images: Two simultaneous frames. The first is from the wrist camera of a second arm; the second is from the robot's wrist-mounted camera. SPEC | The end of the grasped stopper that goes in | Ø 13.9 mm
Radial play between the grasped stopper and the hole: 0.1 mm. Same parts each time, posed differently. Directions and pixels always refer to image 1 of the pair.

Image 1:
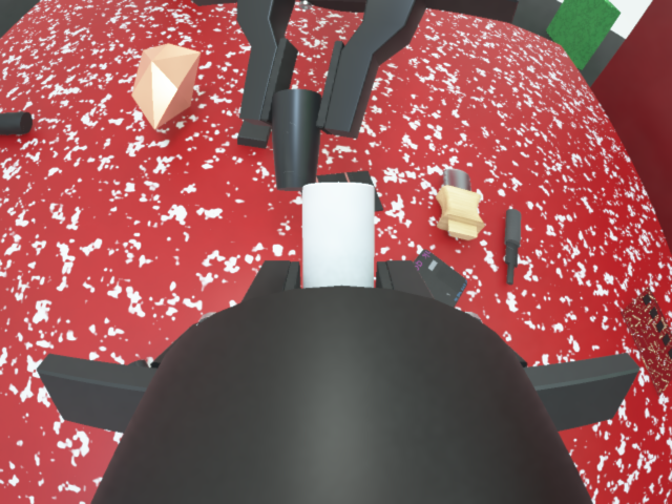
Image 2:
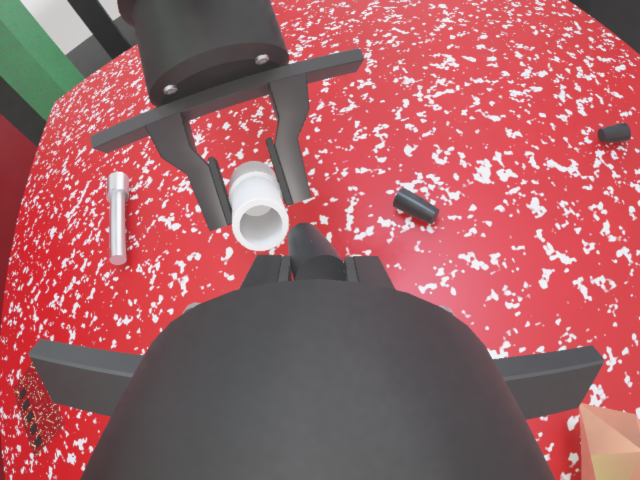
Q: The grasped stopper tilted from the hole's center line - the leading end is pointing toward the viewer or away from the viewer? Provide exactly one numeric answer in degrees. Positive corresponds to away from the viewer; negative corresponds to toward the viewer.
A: 0
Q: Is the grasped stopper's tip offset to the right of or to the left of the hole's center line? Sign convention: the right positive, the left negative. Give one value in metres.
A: -0.0116
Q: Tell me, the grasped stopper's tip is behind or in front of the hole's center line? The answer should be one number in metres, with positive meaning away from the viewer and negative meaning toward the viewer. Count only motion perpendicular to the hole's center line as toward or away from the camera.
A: 0.0094
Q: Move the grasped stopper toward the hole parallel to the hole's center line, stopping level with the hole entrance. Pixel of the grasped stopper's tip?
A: (295, 189)

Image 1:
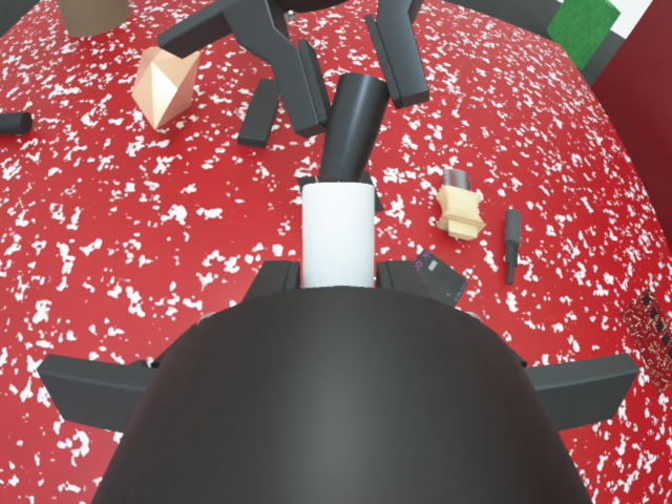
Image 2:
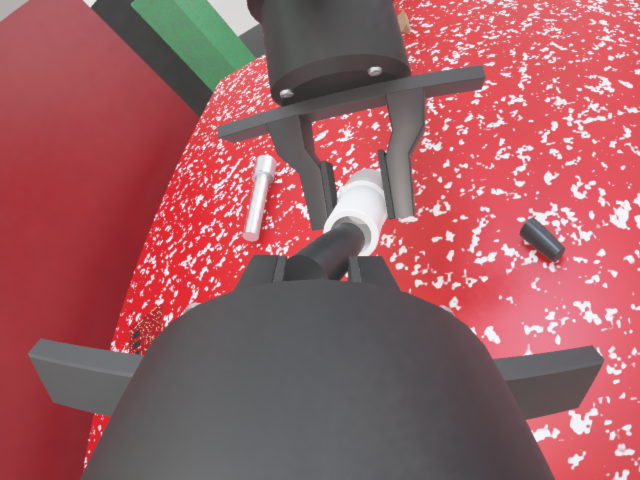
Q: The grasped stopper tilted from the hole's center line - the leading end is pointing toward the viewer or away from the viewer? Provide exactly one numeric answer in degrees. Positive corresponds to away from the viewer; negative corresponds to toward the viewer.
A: 2
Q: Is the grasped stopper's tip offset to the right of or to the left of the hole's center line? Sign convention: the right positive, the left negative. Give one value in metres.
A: 0.0000
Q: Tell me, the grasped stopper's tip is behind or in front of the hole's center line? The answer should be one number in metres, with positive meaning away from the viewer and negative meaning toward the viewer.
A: 0.0000
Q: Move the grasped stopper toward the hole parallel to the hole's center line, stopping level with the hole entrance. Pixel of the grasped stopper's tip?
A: (338, 186)

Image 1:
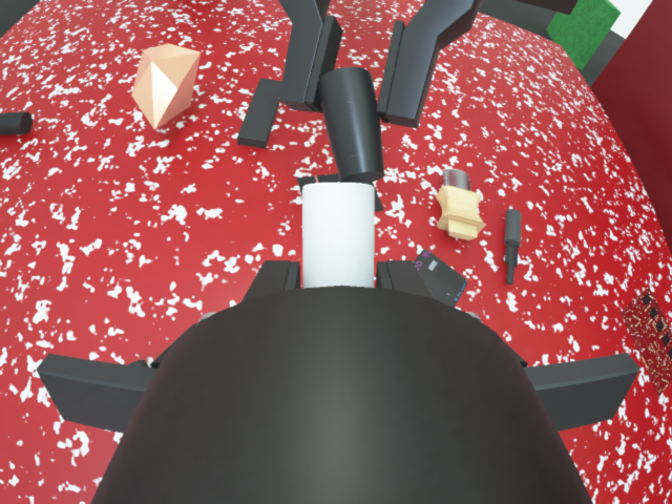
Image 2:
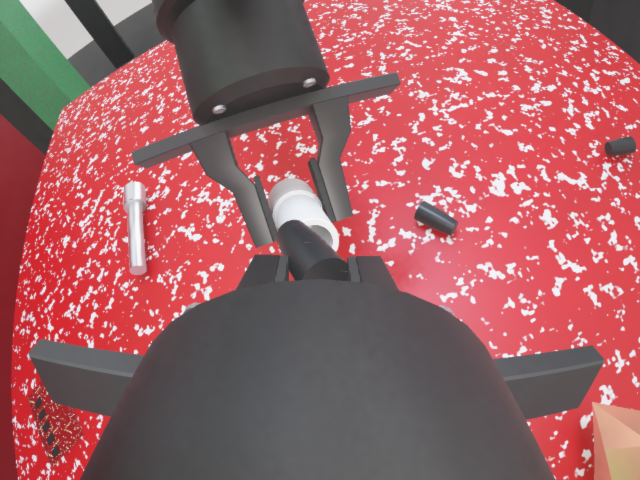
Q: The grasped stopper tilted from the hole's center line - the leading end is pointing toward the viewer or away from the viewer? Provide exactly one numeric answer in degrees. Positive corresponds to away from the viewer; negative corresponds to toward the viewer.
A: -8
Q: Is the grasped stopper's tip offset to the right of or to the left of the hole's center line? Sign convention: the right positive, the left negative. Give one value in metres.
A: 0.0061
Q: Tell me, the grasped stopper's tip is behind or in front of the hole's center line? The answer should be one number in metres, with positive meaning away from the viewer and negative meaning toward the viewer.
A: -0.0062
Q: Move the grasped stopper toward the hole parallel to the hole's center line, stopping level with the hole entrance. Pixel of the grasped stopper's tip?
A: (362, 183)

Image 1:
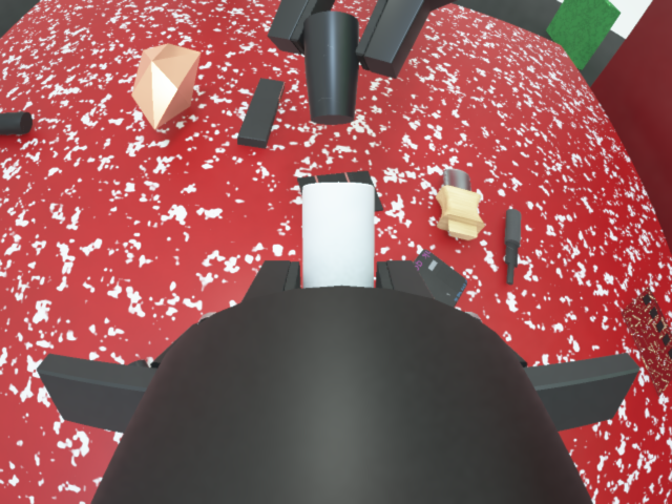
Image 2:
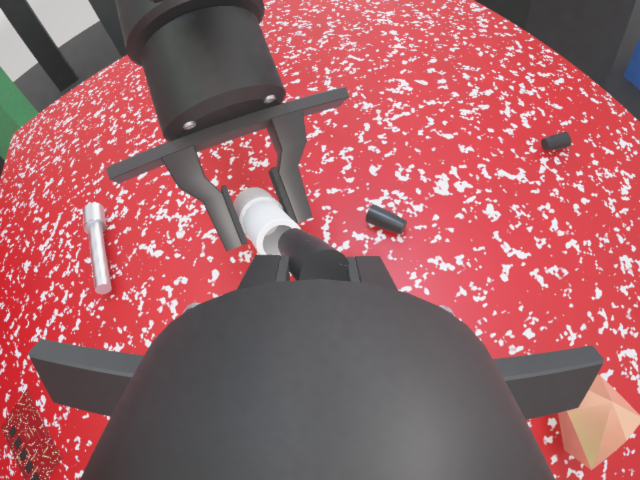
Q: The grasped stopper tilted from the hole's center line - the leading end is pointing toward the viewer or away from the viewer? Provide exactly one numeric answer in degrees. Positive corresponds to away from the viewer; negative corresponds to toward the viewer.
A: 3
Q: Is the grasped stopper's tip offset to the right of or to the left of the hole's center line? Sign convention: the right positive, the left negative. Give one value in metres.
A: -0.0015
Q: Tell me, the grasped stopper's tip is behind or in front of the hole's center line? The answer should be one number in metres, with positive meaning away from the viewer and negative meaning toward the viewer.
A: -0.0054
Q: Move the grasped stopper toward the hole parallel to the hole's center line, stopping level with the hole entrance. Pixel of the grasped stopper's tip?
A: (332, 184)

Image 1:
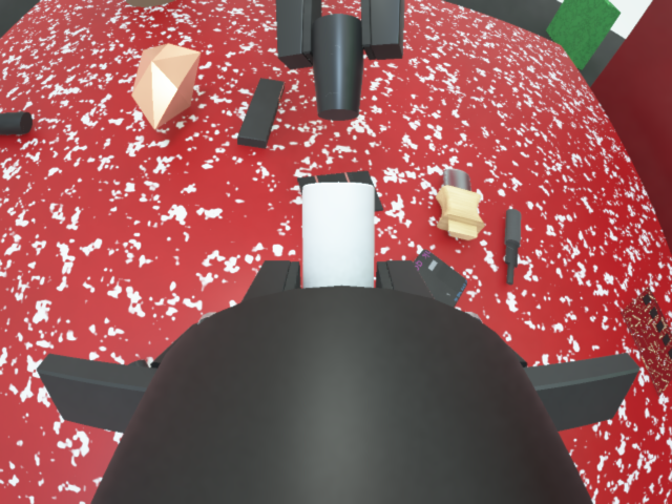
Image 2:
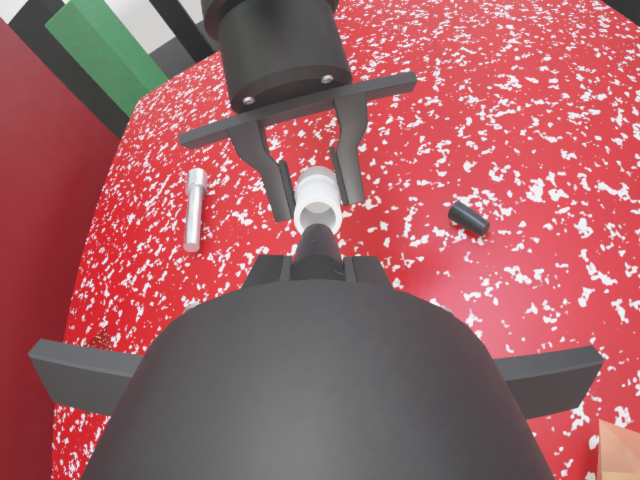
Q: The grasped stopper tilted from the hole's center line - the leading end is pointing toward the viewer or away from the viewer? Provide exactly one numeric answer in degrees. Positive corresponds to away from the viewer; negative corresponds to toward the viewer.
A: 0
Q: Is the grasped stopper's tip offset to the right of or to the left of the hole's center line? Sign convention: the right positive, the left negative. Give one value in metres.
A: 0.0000
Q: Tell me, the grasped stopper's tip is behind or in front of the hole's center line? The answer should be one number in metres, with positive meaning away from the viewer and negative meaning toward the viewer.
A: 0.0000
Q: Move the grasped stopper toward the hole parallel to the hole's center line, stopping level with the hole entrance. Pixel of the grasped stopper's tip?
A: (338, 186)
